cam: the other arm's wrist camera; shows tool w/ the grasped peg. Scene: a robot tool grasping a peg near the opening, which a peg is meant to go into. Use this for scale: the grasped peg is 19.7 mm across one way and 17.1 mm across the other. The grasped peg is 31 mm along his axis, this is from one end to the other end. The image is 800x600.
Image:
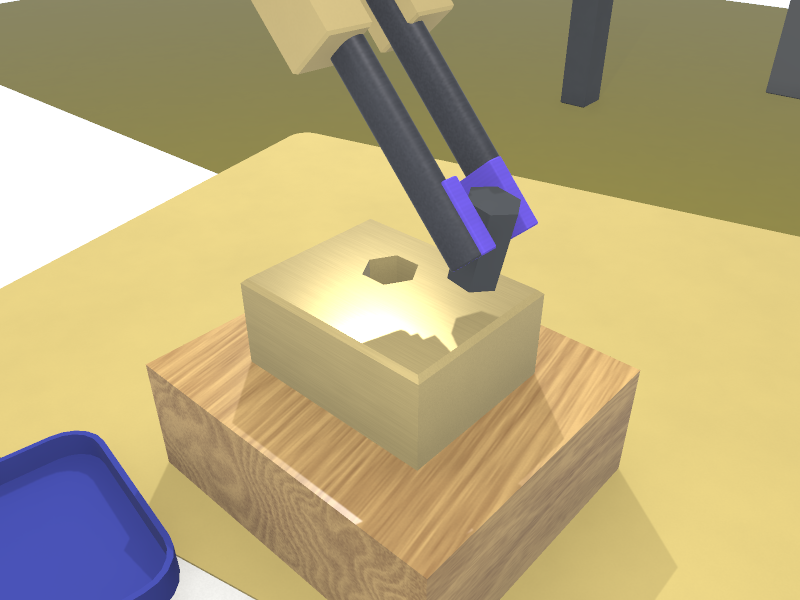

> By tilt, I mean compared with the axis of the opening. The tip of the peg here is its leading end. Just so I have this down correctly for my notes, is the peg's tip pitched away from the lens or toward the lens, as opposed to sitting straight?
Away
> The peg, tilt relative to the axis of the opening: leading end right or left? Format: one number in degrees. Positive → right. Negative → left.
-9.6
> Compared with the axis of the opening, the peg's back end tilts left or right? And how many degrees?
9.6 degrees right
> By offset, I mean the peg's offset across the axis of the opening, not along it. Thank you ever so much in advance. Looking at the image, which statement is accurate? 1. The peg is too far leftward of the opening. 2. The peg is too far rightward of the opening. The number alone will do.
2
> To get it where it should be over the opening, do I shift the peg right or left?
left
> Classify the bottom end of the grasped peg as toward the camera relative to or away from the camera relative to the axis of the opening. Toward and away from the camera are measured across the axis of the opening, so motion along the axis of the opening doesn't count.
toward
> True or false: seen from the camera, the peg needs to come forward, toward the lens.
False
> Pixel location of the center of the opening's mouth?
(390, 269)
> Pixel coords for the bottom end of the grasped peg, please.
(472, 276)
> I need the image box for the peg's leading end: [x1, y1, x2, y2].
[447, 261, 497, 292]
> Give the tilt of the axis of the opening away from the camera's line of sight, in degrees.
59.2
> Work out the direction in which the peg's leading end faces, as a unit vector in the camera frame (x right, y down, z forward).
[-0.16, 0.77, 0.62]
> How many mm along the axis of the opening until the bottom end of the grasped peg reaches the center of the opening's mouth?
12.4 mm
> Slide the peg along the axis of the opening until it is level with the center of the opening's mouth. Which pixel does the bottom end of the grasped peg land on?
(471, 305)
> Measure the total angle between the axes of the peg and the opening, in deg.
10.8
